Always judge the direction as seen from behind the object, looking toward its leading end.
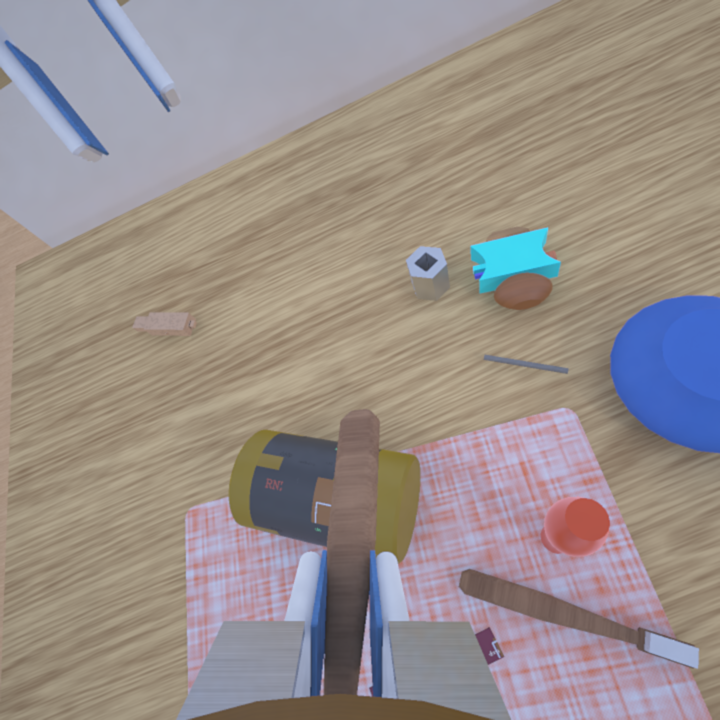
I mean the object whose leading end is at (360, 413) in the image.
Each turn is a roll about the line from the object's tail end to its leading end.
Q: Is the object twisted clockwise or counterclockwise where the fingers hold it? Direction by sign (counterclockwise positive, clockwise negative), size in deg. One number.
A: 15
